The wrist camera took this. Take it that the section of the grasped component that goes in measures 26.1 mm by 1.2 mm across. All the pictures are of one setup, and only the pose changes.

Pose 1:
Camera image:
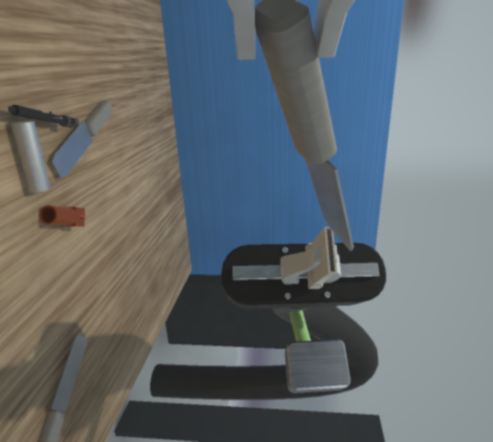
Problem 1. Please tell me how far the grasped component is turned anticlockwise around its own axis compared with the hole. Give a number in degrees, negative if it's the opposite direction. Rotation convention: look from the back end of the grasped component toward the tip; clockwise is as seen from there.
29.9
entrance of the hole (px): [330, 249]
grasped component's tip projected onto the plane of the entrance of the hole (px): [327, 250]
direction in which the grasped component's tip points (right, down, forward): [0.29, 0.51, 0.81]

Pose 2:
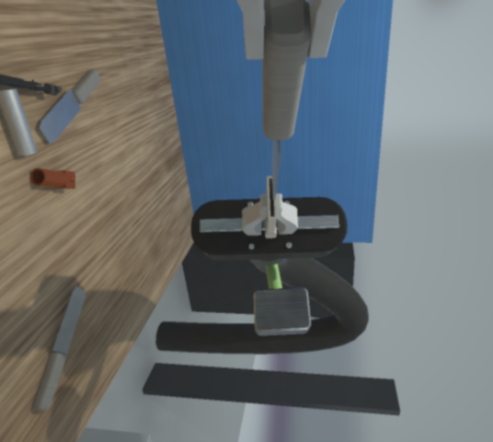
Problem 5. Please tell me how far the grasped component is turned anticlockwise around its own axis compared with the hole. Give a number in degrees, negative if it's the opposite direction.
0.0
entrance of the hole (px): [271, 197]
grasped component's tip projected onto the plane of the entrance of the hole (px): [271, 197]
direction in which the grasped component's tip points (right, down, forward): [-0.01, 0.24, 0.97]
